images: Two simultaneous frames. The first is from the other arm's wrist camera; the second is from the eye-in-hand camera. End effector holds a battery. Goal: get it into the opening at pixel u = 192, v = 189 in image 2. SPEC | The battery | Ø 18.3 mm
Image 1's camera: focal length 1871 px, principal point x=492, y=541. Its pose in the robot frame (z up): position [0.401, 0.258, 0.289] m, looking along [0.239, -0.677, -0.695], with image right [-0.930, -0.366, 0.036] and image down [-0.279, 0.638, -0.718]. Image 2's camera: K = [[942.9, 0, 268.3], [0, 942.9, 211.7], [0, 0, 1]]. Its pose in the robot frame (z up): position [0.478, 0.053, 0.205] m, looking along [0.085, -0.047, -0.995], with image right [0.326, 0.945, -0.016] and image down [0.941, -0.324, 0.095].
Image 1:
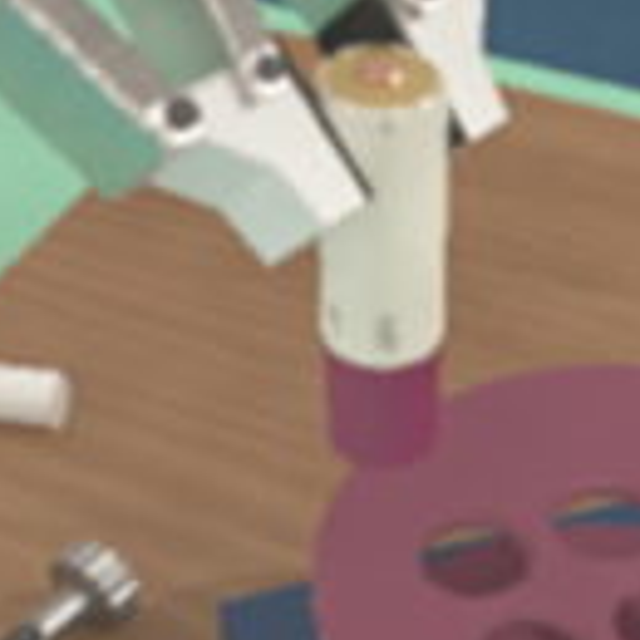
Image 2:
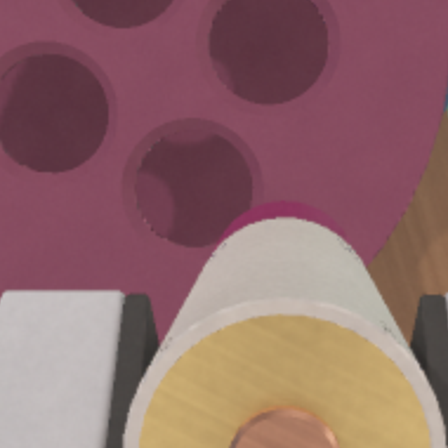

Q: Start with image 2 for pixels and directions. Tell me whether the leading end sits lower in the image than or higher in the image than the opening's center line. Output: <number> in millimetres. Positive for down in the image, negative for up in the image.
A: 8.1
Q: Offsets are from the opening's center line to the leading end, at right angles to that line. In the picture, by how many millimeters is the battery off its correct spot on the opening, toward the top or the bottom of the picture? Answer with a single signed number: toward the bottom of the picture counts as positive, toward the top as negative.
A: +8.1 mm
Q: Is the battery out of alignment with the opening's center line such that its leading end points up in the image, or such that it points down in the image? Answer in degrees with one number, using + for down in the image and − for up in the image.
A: 0
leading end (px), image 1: x=383, y=433
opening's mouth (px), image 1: x=474, y=551
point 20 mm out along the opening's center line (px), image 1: x=477, y=467
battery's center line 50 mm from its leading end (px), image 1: x=382, y=169
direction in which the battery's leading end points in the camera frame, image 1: [-0.04, 0.72, 0.70]
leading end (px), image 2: x=284, y=273
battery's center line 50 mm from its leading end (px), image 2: x=284, y=384
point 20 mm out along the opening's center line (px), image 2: x=178, y=200
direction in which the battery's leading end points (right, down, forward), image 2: [0.02, -0.10, 1.00]
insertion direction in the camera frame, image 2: [0.02, -0.10, 1.00]
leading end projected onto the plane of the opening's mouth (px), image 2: x=284, y=241
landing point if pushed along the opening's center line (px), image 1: x=384, y=572
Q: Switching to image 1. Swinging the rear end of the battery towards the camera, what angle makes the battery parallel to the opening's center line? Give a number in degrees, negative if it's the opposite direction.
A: 0
